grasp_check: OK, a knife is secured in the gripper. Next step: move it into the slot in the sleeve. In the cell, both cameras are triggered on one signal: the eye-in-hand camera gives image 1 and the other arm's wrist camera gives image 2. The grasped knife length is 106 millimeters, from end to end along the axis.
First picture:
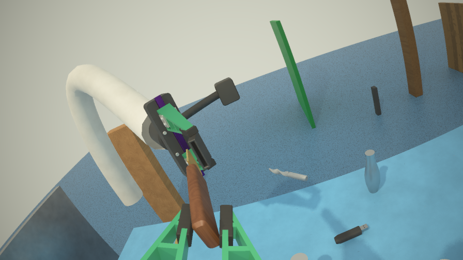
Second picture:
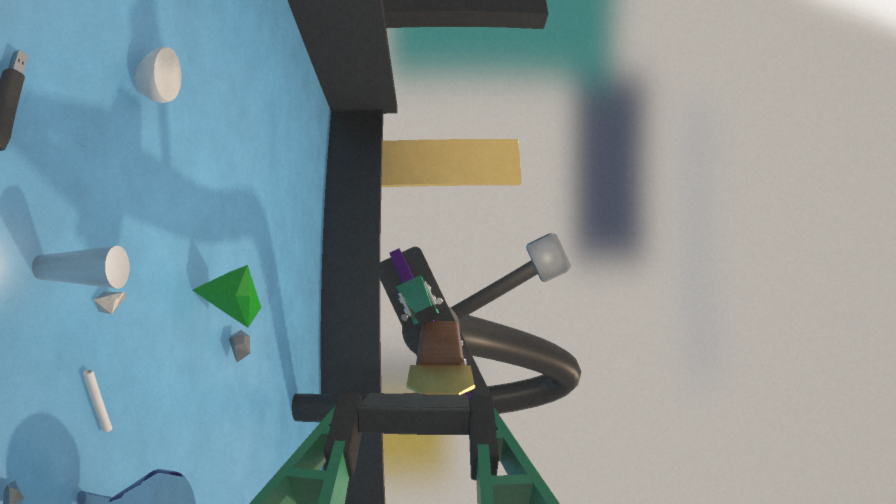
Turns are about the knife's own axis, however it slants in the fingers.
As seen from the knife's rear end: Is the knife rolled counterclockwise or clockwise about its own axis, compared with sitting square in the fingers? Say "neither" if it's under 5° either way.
counterclockwise
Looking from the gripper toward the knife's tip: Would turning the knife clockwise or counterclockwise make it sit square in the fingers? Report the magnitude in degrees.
26.6° clockwise
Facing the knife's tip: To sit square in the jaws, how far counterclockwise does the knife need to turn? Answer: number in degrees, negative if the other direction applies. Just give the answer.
26.6
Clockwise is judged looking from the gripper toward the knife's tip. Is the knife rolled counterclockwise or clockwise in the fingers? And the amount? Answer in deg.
26.6° counterclockwise
